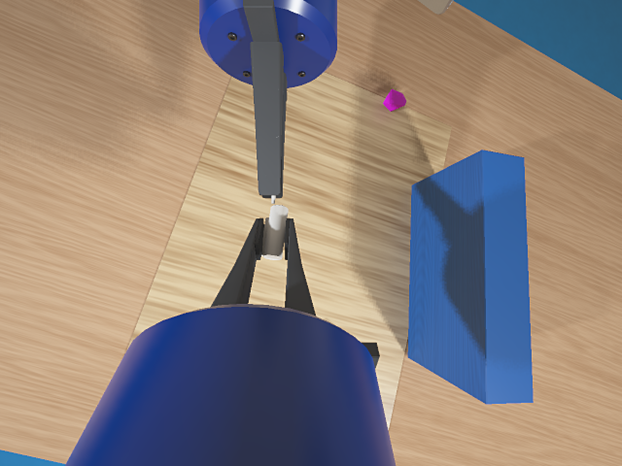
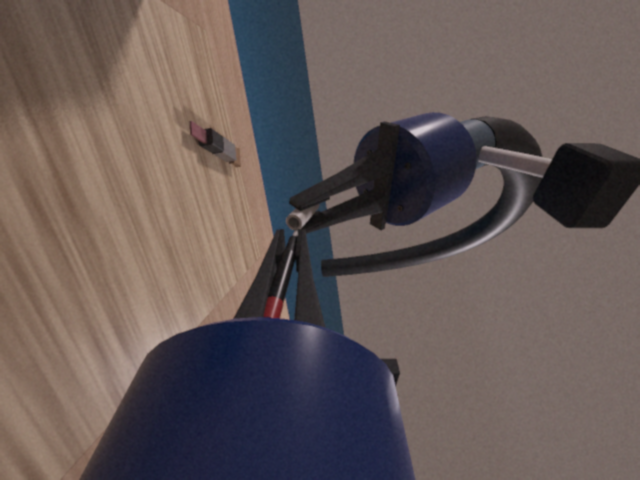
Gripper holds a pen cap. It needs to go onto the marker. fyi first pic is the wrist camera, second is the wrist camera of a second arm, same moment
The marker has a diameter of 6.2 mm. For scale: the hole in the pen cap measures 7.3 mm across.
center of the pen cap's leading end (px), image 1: x=279, y=208
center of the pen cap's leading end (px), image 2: x=293, y=222
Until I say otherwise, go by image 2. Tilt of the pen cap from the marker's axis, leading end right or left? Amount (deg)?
left, 15°
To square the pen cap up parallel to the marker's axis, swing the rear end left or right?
left
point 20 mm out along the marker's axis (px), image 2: x=301, y=213
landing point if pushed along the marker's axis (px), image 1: x=279, y=204
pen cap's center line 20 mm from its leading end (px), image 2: x=306, y=209
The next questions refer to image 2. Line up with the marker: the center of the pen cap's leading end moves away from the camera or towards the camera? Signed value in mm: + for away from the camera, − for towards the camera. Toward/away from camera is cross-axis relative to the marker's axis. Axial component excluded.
2.8
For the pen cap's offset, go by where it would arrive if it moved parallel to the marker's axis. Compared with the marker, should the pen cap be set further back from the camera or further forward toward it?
Further back
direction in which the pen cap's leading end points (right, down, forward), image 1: [0.09, -0.93, 0.35]
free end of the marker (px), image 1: x=273, y=203
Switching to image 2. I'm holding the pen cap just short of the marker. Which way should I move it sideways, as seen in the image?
Right.
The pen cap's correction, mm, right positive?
2.9 mm
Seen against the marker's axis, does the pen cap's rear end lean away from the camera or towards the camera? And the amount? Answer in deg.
away, 1°
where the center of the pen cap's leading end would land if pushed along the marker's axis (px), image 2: x=293, y=225
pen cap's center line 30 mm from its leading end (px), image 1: x=272, y=256
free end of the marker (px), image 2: x=296, y=230
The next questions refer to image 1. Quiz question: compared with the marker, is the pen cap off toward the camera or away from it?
Away from it
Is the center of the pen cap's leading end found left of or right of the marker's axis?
right
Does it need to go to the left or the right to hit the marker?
left
